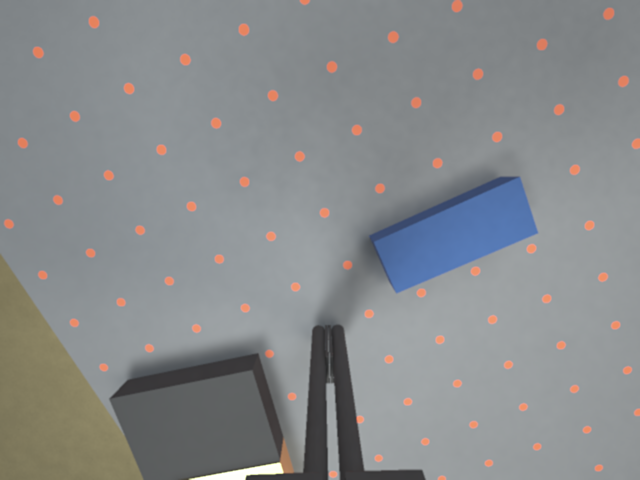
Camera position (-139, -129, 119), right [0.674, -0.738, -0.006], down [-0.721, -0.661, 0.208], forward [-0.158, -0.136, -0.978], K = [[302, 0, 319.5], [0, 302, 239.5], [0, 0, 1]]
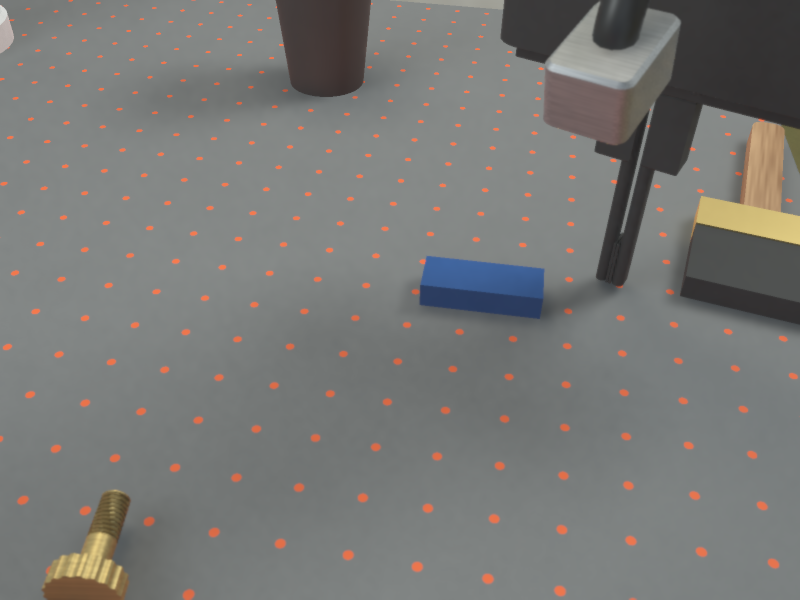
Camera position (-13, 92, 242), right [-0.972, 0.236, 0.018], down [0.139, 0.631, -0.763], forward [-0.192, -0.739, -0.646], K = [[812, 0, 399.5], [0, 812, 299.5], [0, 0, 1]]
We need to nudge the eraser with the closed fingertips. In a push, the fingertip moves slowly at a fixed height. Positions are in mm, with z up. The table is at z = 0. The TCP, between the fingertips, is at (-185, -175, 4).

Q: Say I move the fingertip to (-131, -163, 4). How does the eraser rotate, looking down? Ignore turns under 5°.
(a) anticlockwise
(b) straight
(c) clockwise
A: c
